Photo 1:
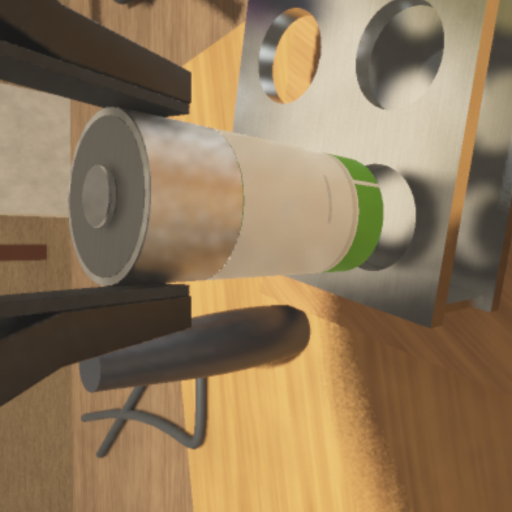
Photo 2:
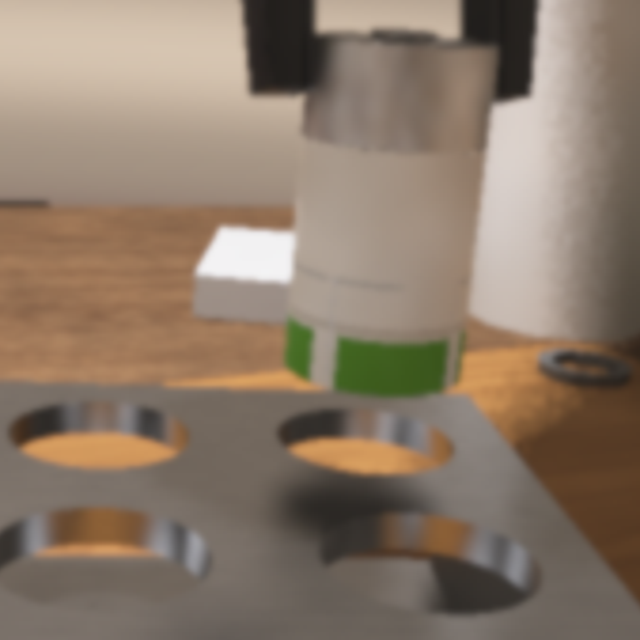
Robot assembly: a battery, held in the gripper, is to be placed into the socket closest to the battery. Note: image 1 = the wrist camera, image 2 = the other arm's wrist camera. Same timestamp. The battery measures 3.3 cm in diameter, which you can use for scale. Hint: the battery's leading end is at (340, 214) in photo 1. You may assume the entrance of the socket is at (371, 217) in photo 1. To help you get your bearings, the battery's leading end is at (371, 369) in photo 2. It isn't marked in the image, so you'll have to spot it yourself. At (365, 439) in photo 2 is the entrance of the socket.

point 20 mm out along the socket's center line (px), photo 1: (325, 214)
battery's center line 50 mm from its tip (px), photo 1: (164, 201)
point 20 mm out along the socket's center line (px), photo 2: (375, 338)
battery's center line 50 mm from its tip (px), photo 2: (397, 101)
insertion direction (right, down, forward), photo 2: [-0.06, 0.96, 0.27]
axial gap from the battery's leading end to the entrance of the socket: 14.0 mm
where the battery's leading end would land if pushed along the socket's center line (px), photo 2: (364, 439)
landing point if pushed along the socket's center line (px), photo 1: (372, 217)
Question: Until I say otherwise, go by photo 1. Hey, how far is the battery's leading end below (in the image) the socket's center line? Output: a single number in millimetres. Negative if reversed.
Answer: -0.1
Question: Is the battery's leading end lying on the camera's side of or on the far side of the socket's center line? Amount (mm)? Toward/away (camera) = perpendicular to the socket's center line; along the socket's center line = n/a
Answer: 0.0 mm
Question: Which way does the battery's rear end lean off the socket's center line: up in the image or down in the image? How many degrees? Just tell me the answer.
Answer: up, 0.1°
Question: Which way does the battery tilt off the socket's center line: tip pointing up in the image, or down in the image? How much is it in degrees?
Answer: down, 0.1°
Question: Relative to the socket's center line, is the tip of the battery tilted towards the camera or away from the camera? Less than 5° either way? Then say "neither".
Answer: neither
